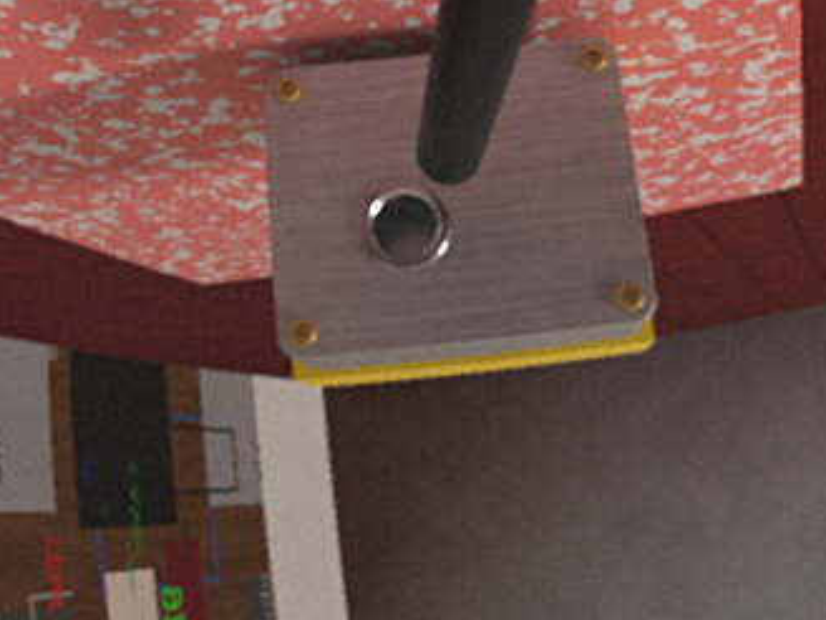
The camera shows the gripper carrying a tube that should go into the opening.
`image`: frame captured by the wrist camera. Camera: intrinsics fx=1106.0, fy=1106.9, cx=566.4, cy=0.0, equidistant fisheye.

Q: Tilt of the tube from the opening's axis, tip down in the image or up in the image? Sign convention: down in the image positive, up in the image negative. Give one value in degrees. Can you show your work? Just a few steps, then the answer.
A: Tip at (448, 153)
50 mm back along its center line: (474, 50)
If it were straight, that would be at (429, 56)
The difference has a component of 8.0 px up in the image
At about 6.32 px/mm, that's 8.0 / 6.32 = 1.3 mm
Its back end leans asin(1.3 / 50) = 1° that way, so its tip points down in the image
So: 1
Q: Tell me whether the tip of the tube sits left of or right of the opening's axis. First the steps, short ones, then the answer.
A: Tip at (448, 153), opening at (404, 224)
Gap along the axis ≈ 21.1 mm
Pushed straight in, it lands at (454, 181)
Its miss has a component of 48.6 px right
Scale that way ≈ 4.83 px/mm
Offset = 48.6 / 4.83 = 10.1 mm
So: right
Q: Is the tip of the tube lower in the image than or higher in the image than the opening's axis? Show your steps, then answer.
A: Tip at (448, 153), opening at (404, 224)
Gap along the axis ≈ 21.1 mm
Pushed straight in, it lands at (454, 181)
Its miss has a component of 44.2 px up in the image
Scale that way ≈ 4.69 px/mm
Offset = 44.2 / 4.69 = 9.4 mm
So: higher
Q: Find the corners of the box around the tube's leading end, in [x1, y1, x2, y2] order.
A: [415, 121, 481, 185]
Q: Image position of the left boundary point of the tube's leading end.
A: (415, 151)
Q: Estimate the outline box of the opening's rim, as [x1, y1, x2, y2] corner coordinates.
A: [372, 193, 437, 257]
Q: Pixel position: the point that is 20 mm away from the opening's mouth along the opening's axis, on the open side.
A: (394, 201)
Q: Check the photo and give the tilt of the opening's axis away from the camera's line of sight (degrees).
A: 14
